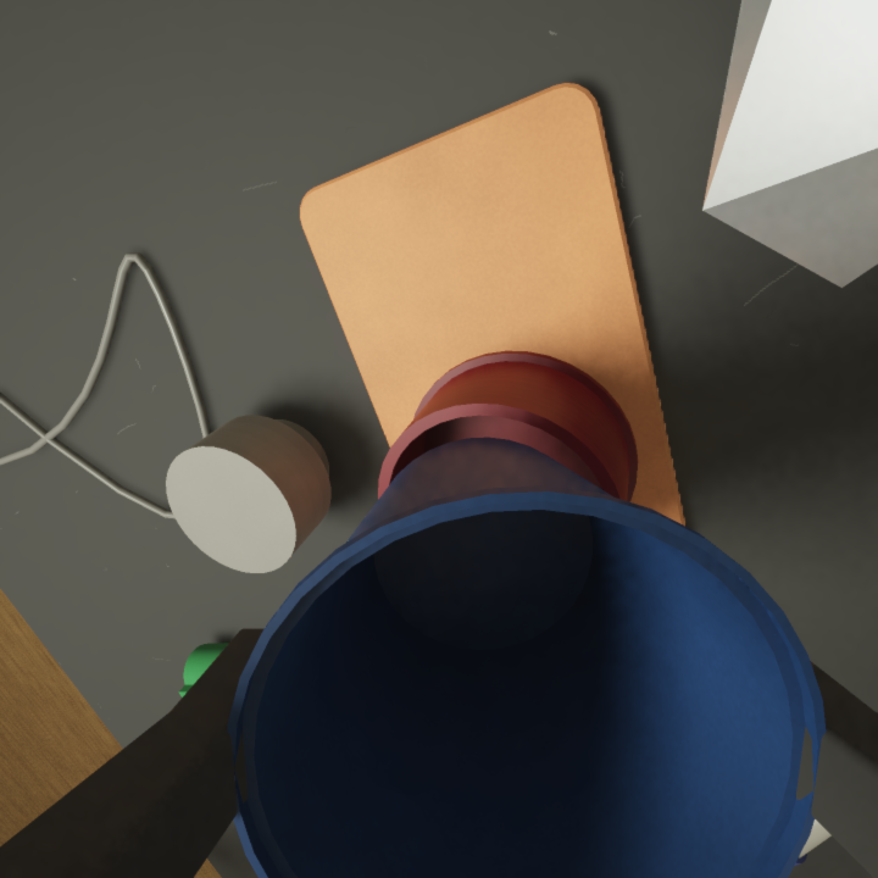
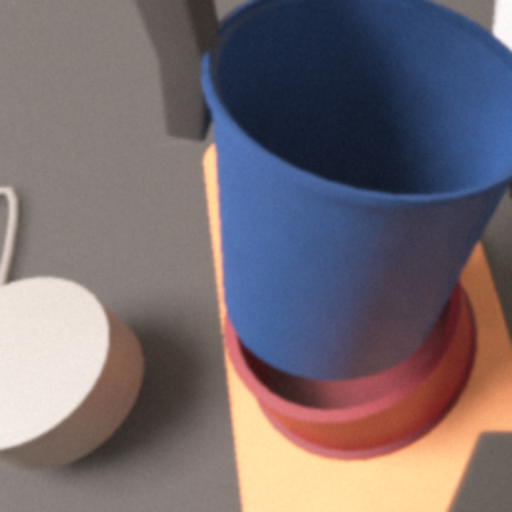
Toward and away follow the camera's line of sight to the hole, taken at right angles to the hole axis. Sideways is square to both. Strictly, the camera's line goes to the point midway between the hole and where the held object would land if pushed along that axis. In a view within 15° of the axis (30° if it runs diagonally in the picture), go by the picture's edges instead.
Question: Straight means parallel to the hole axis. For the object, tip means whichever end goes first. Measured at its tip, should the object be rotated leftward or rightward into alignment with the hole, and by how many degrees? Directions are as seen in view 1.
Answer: Rightward, 12°

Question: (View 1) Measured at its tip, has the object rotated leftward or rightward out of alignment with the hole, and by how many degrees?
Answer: Leftward, 12°

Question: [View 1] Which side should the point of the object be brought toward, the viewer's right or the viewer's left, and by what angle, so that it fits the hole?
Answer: The viewer's right, 12°

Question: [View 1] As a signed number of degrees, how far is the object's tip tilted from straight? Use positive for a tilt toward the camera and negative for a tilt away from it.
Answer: -21°

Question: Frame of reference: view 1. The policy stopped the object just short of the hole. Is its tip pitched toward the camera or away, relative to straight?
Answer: Its tip is pitched away from the camera.

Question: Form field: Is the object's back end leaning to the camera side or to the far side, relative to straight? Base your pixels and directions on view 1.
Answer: The back end leans 21° to the camera side.

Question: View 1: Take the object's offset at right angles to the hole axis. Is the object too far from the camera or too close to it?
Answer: Too far from the camera, by 0.8 mm.

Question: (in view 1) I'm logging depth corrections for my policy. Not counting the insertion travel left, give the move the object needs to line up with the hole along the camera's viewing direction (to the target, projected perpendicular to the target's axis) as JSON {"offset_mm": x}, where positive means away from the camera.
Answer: {"offset_mm": -0.8}
